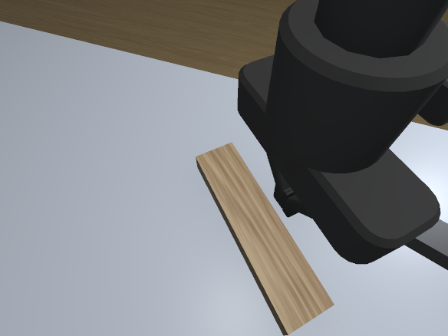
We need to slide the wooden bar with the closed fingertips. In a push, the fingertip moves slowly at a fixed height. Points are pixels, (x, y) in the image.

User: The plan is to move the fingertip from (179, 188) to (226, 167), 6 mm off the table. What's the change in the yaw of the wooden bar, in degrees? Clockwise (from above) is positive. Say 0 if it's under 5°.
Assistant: 21

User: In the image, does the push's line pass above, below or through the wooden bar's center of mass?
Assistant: Above it
